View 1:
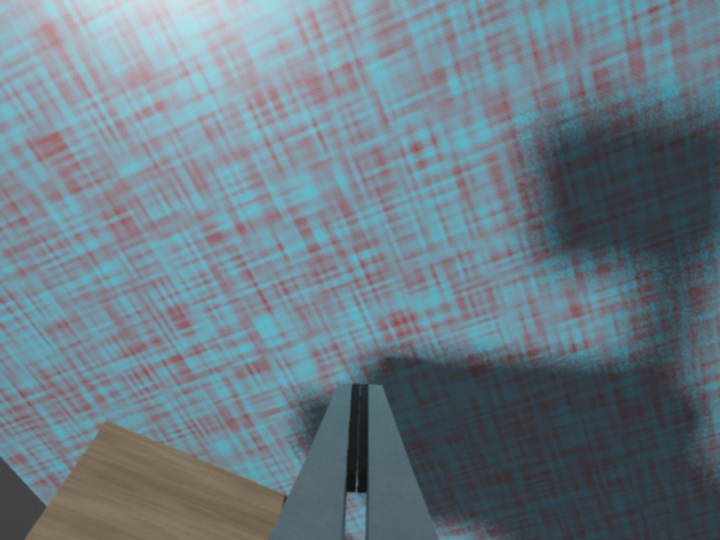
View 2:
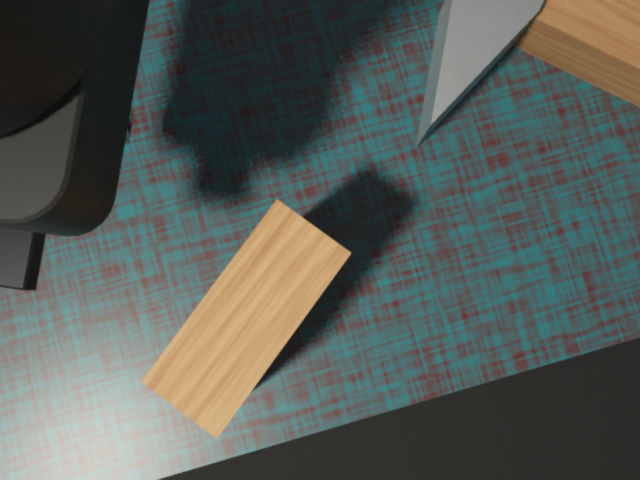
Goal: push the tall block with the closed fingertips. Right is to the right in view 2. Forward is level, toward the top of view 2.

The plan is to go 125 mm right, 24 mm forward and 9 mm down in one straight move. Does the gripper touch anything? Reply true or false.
true
